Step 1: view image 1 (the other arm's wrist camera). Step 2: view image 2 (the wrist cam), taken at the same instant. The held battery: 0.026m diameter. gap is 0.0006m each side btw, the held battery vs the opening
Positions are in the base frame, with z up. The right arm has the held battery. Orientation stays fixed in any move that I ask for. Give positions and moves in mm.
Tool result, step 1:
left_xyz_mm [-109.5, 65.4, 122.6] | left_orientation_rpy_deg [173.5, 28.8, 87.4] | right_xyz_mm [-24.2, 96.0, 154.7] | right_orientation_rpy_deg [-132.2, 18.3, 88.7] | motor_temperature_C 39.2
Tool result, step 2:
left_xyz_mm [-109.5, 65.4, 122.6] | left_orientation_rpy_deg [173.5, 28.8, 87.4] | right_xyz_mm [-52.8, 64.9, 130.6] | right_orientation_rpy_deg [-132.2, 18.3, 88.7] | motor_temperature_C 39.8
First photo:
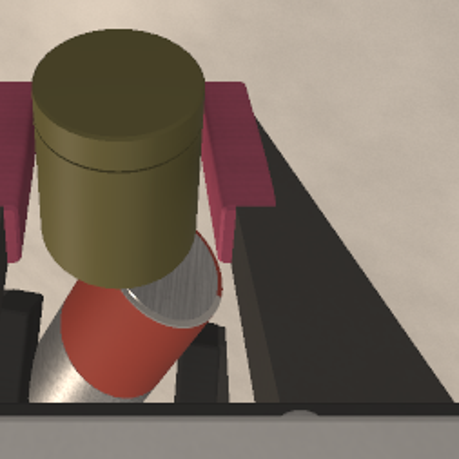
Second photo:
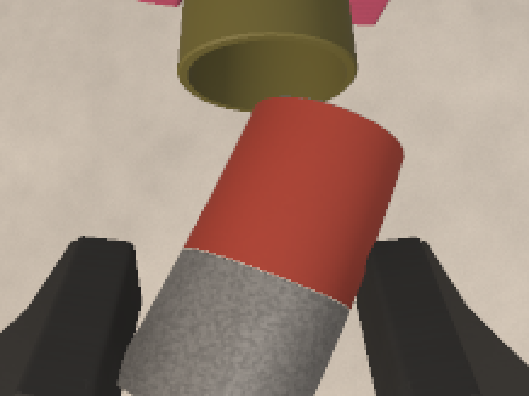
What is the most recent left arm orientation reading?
[173.5, 28.8, 87.4]

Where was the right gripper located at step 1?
[-24.2, 96.0, 154.7]

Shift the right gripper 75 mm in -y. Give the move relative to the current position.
[0.0, -75.0, 0.0]
